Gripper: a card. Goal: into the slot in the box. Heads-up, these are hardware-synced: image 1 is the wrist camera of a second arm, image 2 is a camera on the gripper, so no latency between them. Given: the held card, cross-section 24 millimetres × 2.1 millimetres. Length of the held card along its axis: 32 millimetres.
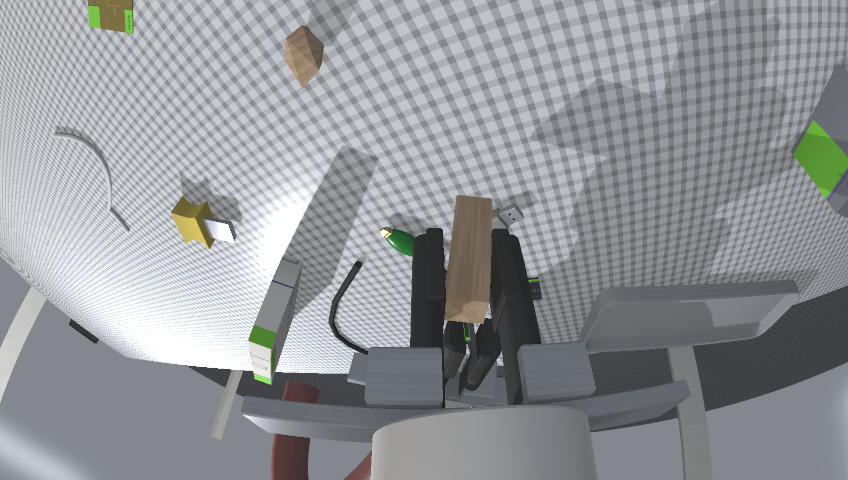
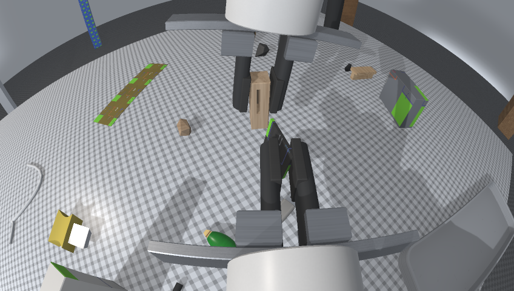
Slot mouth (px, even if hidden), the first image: (463, 281)
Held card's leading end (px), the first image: (464, 314)
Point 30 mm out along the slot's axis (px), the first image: (457, 317)
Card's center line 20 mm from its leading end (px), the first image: (470, 333)
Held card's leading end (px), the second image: (267, 131)
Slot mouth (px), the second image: (258, 102)
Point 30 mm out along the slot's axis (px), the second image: (264, 131)
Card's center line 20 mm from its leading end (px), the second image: (280, 153)
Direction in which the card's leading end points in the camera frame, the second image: [-0.36, -0.74, 0.56]
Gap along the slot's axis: 29 mm
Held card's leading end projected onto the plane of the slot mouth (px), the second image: (262, 103)
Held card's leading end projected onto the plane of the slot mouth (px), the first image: (470, 278)
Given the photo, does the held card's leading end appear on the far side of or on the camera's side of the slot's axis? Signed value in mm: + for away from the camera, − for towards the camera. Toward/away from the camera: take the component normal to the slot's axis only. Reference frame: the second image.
2
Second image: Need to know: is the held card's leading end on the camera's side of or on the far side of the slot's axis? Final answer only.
Far side
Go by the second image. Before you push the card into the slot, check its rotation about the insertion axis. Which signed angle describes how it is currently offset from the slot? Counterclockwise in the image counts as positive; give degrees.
-10.6°
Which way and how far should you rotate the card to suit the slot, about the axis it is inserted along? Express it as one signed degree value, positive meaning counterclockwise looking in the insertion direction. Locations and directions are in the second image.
+10.6°
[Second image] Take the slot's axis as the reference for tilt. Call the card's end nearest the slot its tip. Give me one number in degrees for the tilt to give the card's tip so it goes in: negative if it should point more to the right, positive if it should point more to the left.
-14.3°
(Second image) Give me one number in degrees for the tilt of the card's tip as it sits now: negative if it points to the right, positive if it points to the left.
+14.3°
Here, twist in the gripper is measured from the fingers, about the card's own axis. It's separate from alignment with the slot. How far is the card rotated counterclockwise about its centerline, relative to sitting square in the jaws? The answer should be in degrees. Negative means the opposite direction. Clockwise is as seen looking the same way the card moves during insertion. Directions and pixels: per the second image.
-10.9
